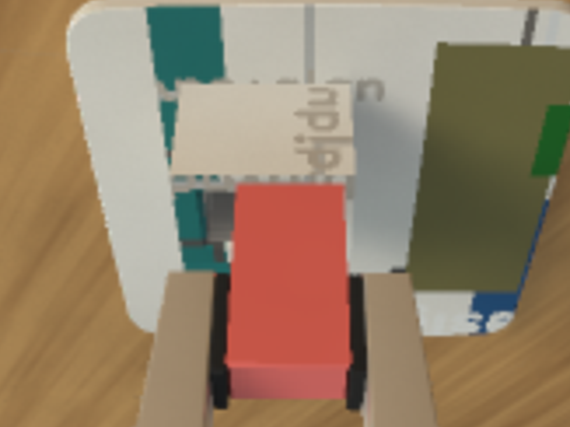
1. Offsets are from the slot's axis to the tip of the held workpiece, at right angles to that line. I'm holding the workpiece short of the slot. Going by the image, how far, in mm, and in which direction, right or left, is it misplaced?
4 mm, right
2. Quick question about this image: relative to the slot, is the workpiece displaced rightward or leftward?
It's displaced rightward.
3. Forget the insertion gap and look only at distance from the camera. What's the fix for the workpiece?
Move it away from the camera.
